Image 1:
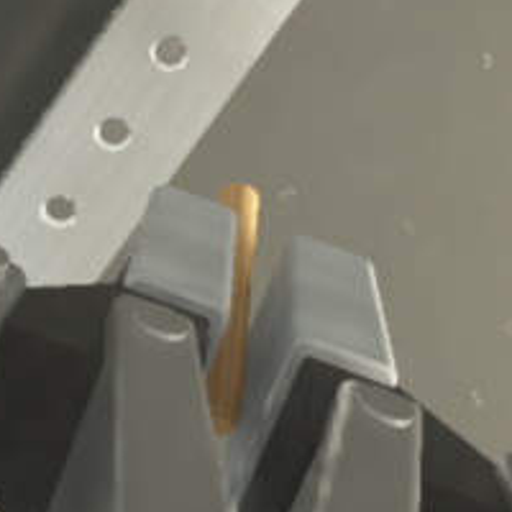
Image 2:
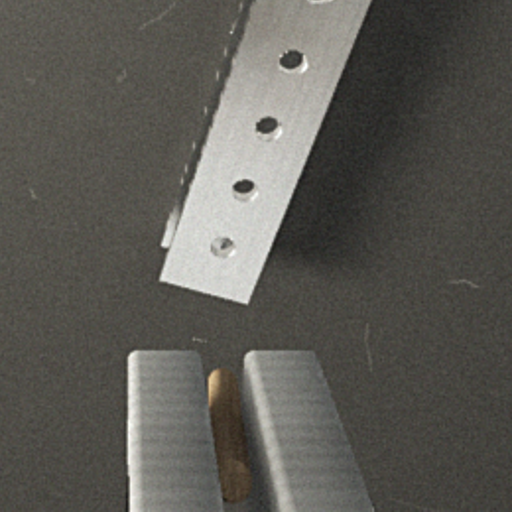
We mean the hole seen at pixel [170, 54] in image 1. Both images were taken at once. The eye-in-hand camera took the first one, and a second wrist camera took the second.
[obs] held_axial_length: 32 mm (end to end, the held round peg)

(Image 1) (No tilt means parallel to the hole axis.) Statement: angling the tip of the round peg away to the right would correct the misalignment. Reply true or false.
false

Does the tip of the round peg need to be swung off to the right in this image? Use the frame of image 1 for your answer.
No.

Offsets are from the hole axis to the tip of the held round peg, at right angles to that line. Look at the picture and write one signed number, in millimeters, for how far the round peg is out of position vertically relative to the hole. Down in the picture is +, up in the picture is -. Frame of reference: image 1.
+4.0 mm

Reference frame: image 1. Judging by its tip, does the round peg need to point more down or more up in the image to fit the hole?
down

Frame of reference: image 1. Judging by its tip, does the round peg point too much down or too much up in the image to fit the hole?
up

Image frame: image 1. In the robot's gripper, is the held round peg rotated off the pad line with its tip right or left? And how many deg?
7° left
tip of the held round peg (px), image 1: (238, 193)
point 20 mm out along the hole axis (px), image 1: (170, 81)
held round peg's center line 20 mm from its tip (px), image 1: (226, 327)
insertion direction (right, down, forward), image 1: [0.03, -0.24, 0.97]
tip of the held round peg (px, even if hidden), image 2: (223, 382)
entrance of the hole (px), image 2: (244, 190)
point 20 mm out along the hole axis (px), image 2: (253, 239)
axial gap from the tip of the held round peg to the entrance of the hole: 60.7 mm
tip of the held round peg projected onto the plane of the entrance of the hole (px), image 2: (208, 185)
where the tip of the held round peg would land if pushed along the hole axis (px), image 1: (217, 76)

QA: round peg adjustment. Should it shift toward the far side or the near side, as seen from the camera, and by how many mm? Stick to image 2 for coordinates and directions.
Far side, 2.5 mm
